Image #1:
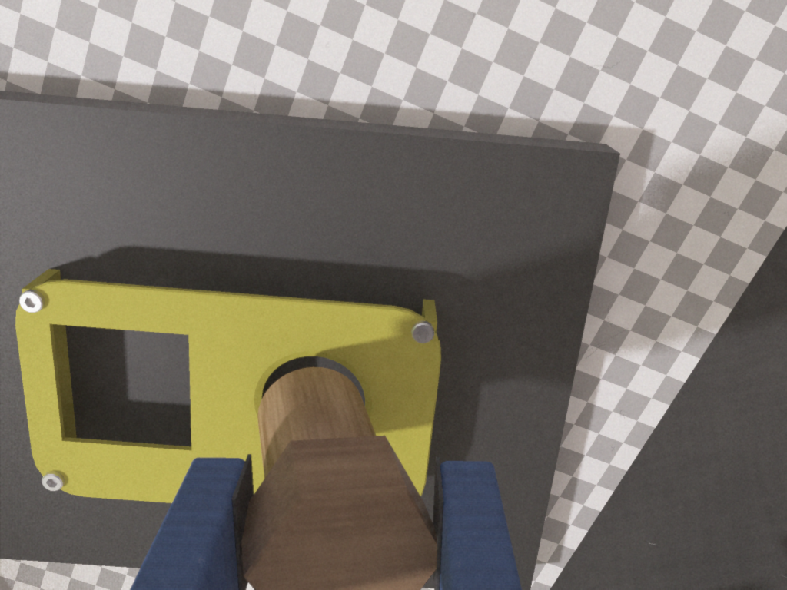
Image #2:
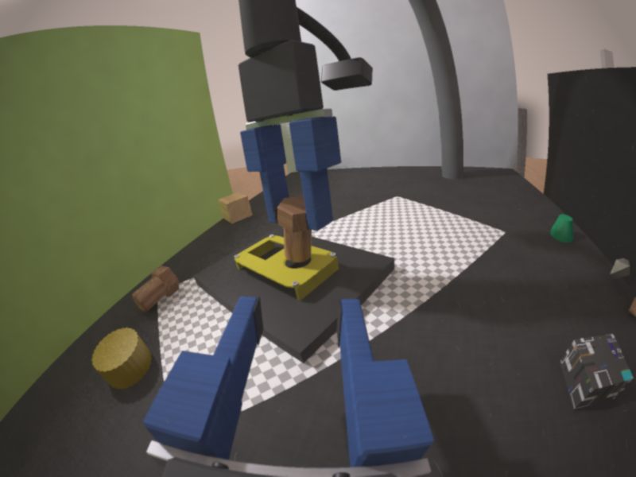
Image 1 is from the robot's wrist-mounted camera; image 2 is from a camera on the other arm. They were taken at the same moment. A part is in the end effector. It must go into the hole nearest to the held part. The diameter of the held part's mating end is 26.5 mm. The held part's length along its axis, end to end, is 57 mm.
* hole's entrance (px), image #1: (313, 404)
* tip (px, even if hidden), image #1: (310, 410)
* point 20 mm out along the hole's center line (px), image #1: (303, 448)
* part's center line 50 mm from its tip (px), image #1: (343, 542)
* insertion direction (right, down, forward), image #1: [0.00, -0.38, 0.93]
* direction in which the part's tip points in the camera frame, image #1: [-0.23, -0.36, 0.90]
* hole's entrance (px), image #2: (297, 260)
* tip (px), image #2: (297, 255)
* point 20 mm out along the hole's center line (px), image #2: (294, 242)
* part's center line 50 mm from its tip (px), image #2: (298, 211)
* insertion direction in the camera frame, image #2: [0.15, 0.88, 0.45]
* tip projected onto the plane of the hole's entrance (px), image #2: (298, 259)
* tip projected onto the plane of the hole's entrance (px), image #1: (312, 399)
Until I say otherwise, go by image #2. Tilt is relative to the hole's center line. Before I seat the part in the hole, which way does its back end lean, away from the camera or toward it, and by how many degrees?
Toward the camera, by 9.6 degrees.
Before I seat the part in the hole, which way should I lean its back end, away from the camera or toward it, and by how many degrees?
Away from the camera, by 9.6 degrees.
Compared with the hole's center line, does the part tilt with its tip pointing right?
no
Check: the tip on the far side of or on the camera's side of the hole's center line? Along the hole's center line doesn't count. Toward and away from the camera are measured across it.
far side
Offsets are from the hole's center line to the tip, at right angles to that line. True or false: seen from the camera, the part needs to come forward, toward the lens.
True
